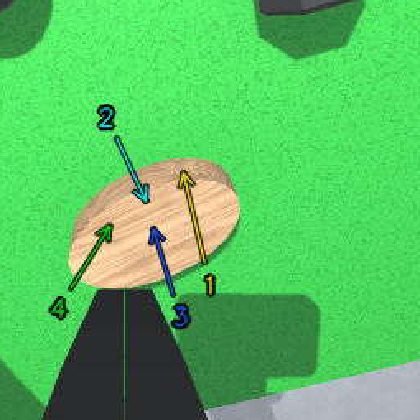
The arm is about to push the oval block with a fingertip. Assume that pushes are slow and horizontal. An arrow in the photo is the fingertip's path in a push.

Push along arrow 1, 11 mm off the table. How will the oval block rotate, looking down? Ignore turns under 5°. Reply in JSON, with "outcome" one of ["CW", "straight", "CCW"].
{"outcome": "CCW"}
